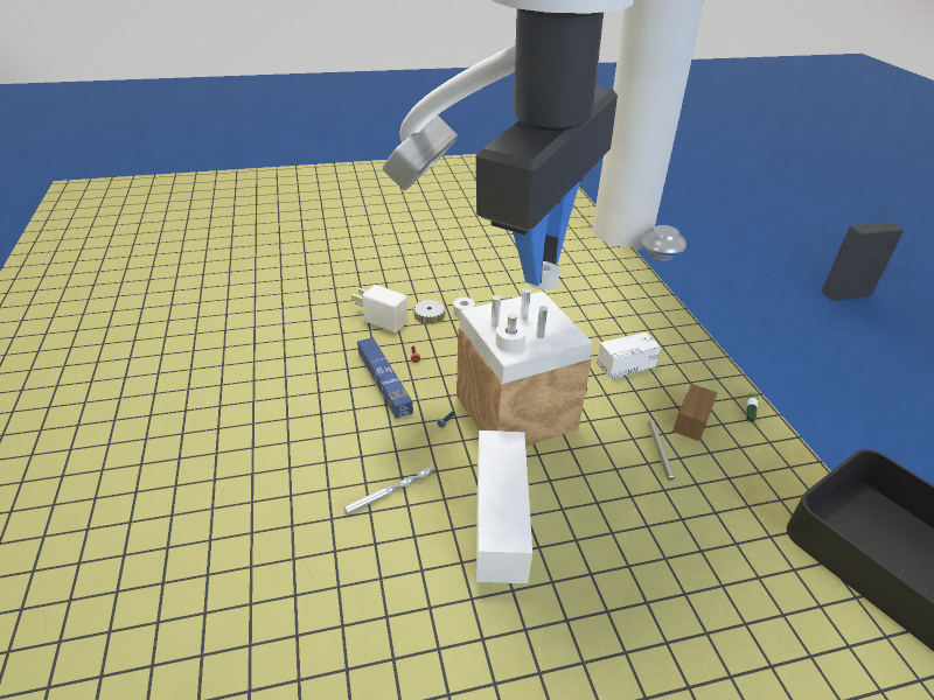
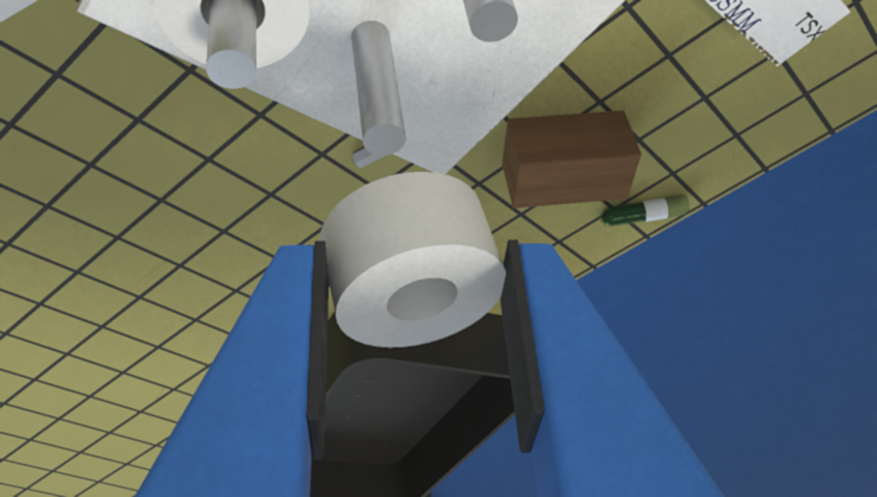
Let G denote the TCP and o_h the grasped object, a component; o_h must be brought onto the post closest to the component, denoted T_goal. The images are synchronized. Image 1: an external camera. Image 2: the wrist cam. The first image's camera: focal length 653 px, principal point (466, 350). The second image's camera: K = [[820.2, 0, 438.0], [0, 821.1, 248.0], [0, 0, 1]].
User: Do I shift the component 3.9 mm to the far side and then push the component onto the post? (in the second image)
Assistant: No. Swing the component's tail end 7° left, pivoting on its leading end. Then make that move, and guide it straight on.
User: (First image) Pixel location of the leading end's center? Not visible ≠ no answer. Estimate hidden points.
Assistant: (541, 282)
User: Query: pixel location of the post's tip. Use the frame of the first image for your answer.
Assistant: (543, 308)
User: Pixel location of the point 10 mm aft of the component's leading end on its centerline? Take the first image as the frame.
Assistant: (544, 270)
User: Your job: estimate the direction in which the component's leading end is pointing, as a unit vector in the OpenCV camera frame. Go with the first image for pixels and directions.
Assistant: [-0.11, 0.83, 0.54]
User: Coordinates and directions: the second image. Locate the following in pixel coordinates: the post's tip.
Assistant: (384, 140)
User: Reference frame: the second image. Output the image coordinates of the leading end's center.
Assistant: (401, 227)
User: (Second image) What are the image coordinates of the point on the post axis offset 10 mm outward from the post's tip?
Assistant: (390, 186)
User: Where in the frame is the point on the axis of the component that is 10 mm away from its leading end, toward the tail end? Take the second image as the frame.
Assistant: (418, 284)
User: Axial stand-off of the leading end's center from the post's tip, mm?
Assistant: 21.5 mm
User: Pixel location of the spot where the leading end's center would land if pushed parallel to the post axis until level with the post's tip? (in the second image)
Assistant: (386, 121)
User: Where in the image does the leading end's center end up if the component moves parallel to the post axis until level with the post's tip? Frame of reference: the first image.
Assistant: (539, 306)
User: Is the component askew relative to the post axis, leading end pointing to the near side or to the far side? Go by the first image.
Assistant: near side
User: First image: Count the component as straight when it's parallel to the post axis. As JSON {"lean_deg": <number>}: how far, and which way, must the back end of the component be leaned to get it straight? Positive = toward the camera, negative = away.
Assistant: {"lean_deg": 6}
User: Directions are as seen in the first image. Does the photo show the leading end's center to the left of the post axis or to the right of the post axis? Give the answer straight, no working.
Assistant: left
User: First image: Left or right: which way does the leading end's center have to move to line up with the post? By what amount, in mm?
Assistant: right, 3.6 mm
